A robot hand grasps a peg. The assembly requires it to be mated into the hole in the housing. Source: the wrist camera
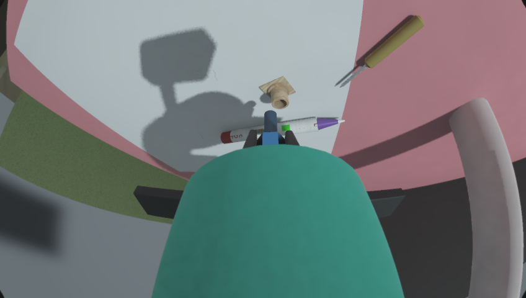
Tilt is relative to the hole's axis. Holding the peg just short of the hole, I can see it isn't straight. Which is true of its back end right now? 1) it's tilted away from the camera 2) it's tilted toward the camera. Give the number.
2

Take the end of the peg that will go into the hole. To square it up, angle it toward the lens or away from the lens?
Toward the lens

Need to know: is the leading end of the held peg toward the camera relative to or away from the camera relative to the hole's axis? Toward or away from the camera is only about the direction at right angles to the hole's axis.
toward

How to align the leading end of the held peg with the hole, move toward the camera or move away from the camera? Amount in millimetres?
away, 2.3 mm
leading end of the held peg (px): [270, 114]
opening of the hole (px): [280, 104]
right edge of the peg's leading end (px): [276, 114]
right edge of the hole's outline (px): [286, 103]
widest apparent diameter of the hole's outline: 13 px
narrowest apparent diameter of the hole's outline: 8 px
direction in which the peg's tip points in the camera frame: [0.01, -0.82, 0.57]
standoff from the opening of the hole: 11.7 mm
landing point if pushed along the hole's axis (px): [269, 103]
